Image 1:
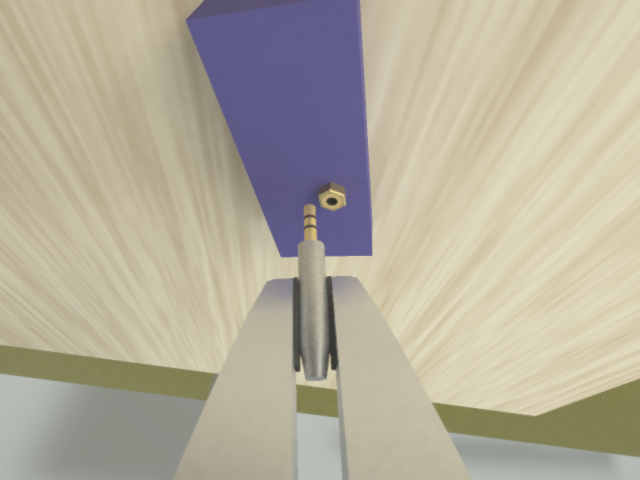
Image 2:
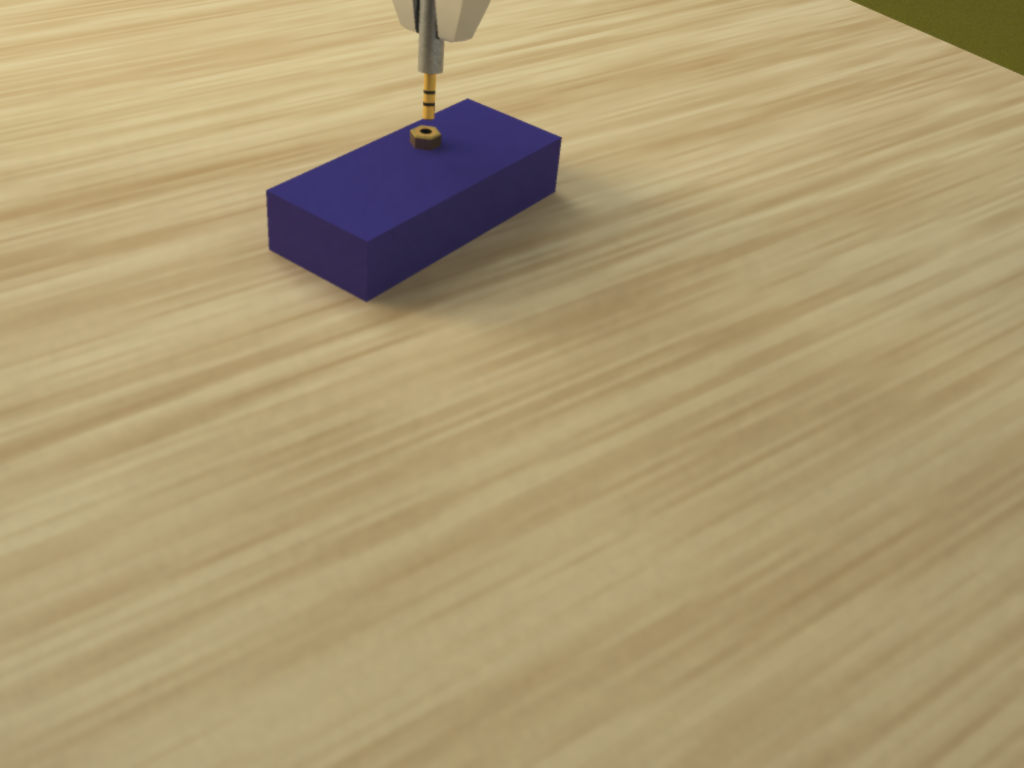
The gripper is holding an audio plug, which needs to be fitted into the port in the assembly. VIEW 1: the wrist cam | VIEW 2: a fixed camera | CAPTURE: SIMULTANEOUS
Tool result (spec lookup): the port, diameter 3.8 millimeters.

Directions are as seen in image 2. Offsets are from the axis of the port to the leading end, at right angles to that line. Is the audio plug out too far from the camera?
No
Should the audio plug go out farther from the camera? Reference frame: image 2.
Yes
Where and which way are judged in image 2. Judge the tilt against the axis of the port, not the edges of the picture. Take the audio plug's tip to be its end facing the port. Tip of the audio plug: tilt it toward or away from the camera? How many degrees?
Away, 11°
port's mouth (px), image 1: (331, 201)
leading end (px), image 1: (309, 206)
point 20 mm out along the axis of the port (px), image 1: (326, 250)
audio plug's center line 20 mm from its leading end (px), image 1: (311, 265)
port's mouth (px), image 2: (425, 131)
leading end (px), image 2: (428, 119)
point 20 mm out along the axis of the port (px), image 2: (428, 68)
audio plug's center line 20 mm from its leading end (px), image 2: (431, 49)
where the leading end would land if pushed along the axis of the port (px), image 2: (427, 143)
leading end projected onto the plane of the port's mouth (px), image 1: (312, 189)
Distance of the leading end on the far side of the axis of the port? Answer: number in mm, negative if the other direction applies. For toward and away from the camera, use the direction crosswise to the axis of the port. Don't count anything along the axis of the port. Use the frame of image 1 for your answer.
-4.2
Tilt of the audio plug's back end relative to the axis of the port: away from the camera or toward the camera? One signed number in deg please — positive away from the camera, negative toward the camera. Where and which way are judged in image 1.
6
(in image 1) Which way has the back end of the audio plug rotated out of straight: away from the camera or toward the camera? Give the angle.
Away from the camera, 6°
